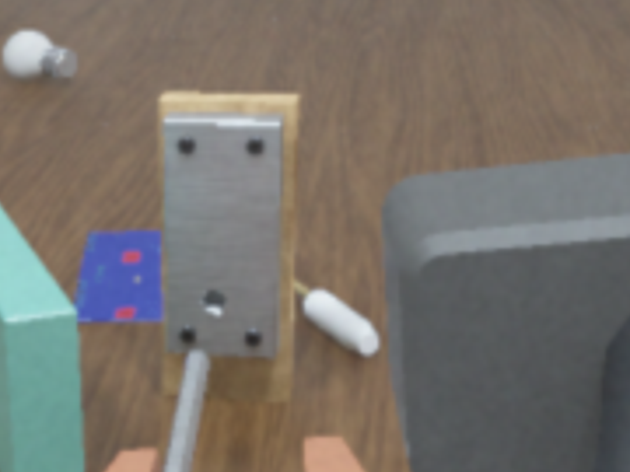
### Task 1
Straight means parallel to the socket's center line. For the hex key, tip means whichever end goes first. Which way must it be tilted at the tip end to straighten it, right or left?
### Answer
right
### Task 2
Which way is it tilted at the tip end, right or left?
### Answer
left
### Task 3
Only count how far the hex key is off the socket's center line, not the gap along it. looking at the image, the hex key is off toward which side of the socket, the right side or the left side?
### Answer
the right side
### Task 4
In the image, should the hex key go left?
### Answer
Yes
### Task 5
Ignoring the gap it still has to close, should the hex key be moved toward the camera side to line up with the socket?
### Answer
Yes
